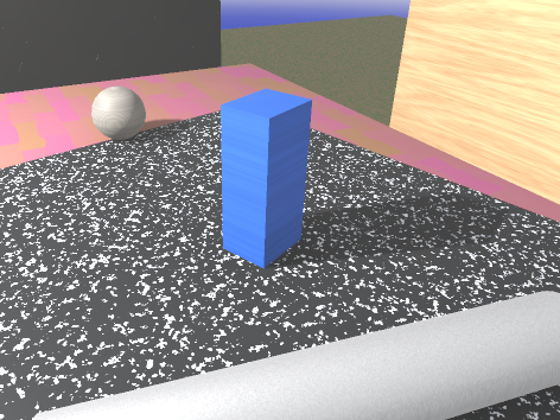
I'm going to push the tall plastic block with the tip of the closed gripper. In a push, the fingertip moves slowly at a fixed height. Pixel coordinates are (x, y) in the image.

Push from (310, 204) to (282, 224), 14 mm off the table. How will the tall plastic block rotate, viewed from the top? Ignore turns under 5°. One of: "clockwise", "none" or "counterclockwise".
clockwise
